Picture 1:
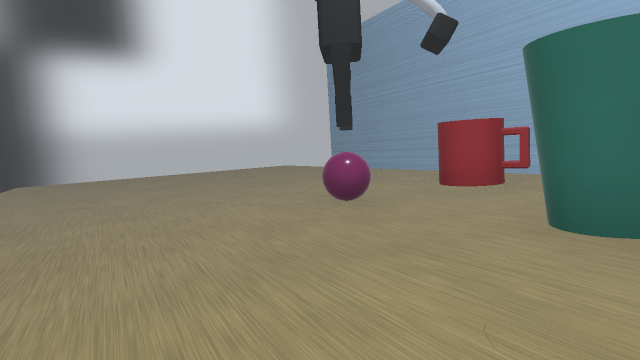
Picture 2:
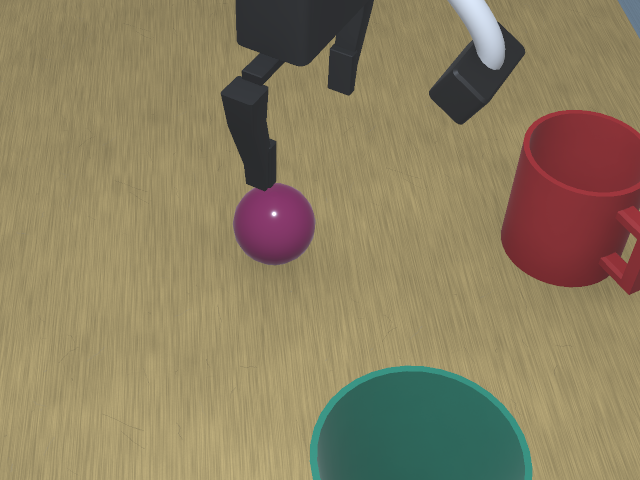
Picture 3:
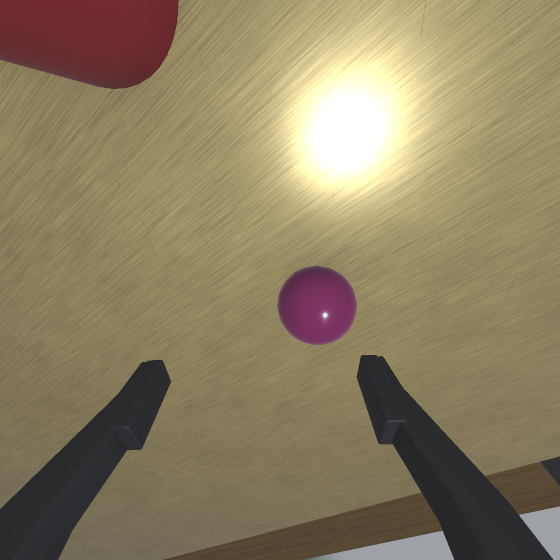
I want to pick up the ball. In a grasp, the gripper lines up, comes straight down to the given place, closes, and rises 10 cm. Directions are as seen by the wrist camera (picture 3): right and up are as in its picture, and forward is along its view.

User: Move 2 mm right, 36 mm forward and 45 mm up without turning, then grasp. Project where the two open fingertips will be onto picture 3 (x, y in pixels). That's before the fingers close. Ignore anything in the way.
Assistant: [197, 277] and [343, 273]

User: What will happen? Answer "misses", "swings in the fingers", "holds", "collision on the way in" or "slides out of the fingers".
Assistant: collision on the way in

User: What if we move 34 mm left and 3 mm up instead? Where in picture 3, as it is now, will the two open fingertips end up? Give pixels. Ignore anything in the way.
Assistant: [95, 364] and [285, 359]
